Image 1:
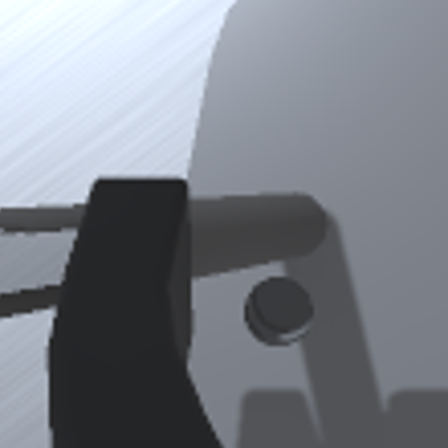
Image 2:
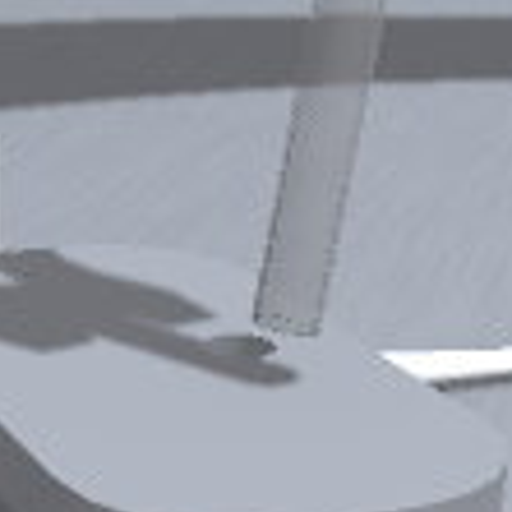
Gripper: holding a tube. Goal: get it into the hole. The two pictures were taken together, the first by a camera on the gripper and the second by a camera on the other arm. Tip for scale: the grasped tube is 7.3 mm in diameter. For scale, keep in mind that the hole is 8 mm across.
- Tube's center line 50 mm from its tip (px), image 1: [184, 239]
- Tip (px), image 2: [285, 325]
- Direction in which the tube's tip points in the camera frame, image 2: [-0.19, 0.94, 0.27]
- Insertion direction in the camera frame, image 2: [-0.06, 0.93, 0.37]
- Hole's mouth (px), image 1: [278, 311]
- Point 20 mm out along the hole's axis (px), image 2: [249, 168]
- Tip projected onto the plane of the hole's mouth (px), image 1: [297, 222]
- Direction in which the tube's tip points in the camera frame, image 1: [0.17, 0.13, 0.98]
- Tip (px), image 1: [295, 224]
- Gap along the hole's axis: 5.7 mm
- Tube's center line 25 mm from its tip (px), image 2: [332, 90]
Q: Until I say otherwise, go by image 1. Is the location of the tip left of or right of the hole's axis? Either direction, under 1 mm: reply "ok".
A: Right
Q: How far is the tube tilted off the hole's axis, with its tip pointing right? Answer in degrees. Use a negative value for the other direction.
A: 9
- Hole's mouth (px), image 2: [240, 345]
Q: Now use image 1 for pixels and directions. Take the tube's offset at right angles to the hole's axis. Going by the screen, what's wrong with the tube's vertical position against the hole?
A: It's high
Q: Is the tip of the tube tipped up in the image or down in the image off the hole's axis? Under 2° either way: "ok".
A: ok
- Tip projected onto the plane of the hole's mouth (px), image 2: [282, 376]
